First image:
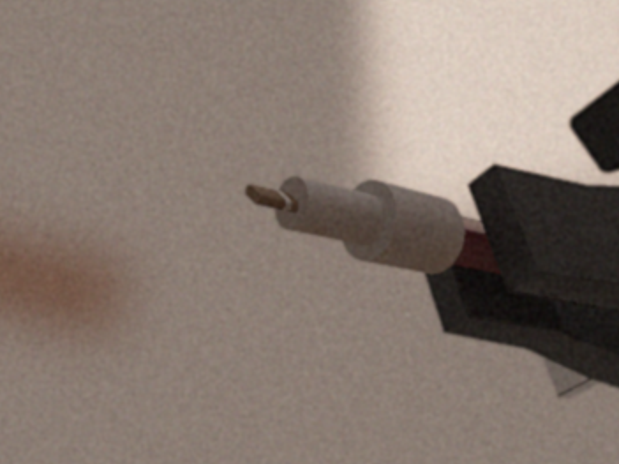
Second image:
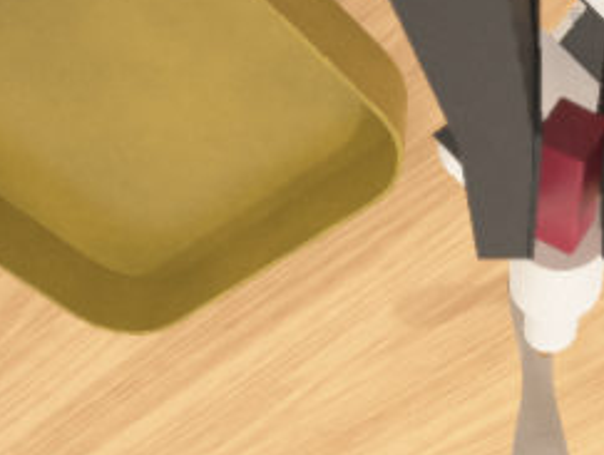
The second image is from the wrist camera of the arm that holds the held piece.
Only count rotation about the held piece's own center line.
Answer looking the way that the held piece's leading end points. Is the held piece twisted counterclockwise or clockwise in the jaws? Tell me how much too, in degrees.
clockwise, 31°

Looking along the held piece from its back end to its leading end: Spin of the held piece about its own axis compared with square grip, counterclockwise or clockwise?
clockwise

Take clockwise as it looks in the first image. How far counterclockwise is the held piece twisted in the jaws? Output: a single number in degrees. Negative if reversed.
31

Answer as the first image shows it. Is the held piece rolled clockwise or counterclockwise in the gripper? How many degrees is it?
counterclockwise, 31°
